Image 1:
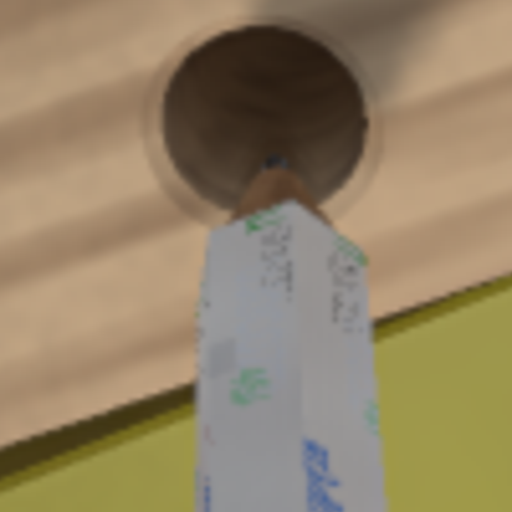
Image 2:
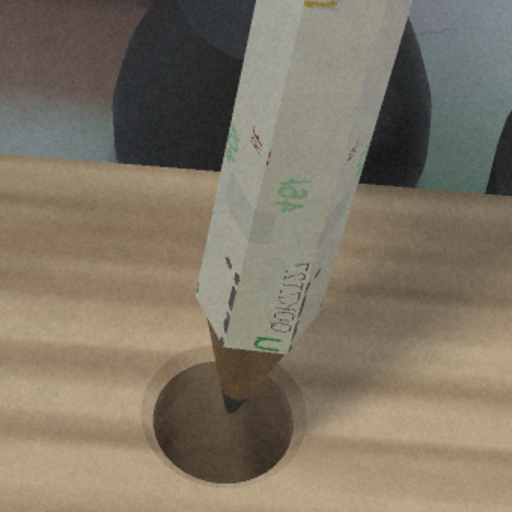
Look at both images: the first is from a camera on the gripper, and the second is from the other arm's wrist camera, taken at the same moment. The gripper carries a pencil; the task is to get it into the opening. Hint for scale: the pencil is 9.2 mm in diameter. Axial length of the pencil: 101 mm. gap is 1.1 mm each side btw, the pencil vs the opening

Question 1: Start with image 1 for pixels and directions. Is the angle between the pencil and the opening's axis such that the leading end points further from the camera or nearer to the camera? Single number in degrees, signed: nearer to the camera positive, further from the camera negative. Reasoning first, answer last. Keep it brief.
If it were straight, the pencil would be seen about 22° from end-on
It's seen about 24° from end-on
Its tail end leans 24 - 22 = 2° further from the camera, so its leading end points nearer to the camera
So: 2

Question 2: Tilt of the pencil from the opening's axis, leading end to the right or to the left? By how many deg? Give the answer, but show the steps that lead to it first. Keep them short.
Leading end at (275, 162)
30 mm back along its center line: (285, 415)
If it were straight, that would be at (234, 395)
The difference has a component of 54.1 px to the right
At about 21.0 px/mm, that's 54.1 / 21.0 = 2.6 mm
Its tail end leans asin(2.6 / 30) = 5° that way, so its leading end points to the left
So: 5° left

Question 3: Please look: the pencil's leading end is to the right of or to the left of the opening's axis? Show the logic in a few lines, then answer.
Leading end at (275, 162), opening at (263, 129)
Gap along the axis ≈ 2.6 mm
Pushed straight in, it lands at (278, 145)
Its miss has a component of 18.1 px to the right
Scale that way ≈ 18.19 px/mm
Offset = 18.1 / 18.19 = 1.0 mm
So: right

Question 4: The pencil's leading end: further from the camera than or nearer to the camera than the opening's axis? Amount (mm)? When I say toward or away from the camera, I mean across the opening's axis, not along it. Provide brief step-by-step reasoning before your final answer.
Image 1: leading end at (275, 162), opening at (263, 129)
Image 2: leading end at (231, 408), opening at (224, 413)
Let g be the gap along the axis, d the offset away from image 1's camera, and s the offset to the right in image 1
s ≈ 1.0 mm
In image 1 it looks 1.6 mm out along the axis: 0.37 g + 0.93 d - 0.01 s = 1.6
In image 2 it looks 0.5 mm out along the axis: 0.55 g - 0.73 d - 0.41 s = 0.5
Solving: g = 2.6 mm, d = 0.7 mm
So: 0.7 mm further
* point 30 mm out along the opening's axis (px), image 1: (220, 355)
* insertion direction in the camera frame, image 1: [0.00, -0.42, 0.91]
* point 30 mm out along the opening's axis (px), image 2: (252, 169)
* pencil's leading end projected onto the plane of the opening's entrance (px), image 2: (229, 426)
